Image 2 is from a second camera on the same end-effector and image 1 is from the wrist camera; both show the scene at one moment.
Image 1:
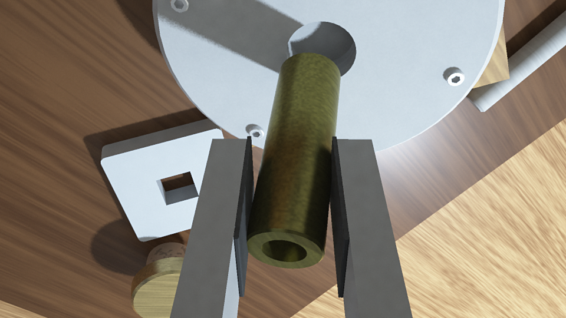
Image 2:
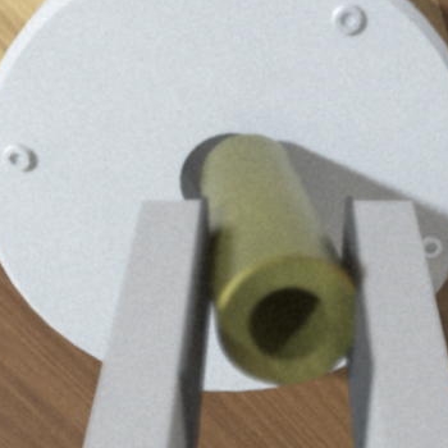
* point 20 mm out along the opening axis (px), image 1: (319, 96)
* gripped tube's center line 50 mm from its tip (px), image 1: (285, 239)
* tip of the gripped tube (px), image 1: (309, 76)
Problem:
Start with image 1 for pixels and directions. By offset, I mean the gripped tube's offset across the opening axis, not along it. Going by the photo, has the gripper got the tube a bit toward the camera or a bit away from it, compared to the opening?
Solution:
A bit away from the camera, 3.4 mm.
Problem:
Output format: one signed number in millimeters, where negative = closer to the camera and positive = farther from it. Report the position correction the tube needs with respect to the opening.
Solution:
-3.4
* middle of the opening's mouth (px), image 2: (232, 182)
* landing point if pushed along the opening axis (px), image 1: (310, 63)
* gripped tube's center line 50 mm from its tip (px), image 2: (286, 313)
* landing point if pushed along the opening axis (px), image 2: (247, 164)
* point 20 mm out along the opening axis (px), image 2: (233, 236)
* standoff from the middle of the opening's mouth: 0.0066 m
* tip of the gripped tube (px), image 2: (248, 180)
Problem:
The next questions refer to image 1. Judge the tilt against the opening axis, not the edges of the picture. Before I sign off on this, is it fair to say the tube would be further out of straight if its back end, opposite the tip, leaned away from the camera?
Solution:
Yes
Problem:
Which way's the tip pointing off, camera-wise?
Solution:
Toward the camera.
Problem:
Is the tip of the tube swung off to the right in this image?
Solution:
Yes.
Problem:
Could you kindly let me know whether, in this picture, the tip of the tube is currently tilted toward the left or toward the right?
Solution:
The tip is tilted toward the right.
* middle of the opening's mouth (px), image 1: (321, 53)
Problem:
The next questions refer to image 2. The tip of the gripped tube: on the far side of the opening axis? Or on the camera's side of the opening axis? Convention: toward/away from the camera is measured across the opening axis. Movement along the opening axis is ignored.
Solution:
camera's side
